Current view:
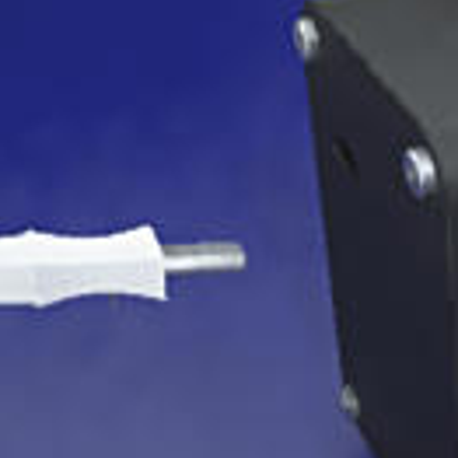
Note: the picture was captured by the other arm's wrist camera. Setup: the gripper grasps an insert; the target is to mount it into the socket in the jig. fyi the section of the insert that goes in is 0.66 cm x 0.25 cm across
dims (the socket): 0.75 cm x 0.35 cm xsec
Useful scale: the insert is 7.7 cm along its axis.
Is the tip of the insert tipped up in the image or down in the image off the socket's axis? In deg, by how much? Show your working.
Tip at [240, 257]
20 mm back along its center line: [68, 266]
If it were straight, that would be at [75, 299]
The difference has a component of 33.4 px up in the image
At about 8.61 px/mm, that's 33.4 / 8.61 = 3.9 mm
Its tail end leans asin(3.9 / 20) = 11° that way, so its tip points down in the image
So: 11° down
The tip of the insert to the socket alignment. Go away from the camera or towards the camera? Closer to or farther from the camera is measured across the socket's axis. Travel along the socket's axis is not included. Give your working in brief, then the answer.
Tip at [240, 257], socket at [345, 156]
Gap along the axis ≈ 17.5 mm
Pushed straight in, it lands at [373, 224]
Its miss has a component of 8.8 px towards the camera
Scale that way ≈ 2.08 px/mm
Offset = 8.8 / 2.08 = 4.2 mm
So: away
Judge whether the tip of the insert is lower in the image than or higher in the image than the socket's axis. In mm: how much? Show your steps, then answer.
Tip at [240, 257], socket at [345, 156]
Gap along the axis ≈ 17.5 mm
Pushed straight in, it lands at [373, 224]
Its miss has a component of 71.9 px down in the image
Scale that way ≈ 7.86 px/mm
Offset = 71.9 / 7.86 = 9.1 mm
So: 9.1 mm lower
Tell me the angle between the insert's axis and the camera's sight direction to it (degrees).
80
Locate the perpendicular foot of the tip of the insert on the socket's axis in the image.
[213, 187]
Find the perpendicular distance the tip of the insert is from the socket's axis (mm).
10.1
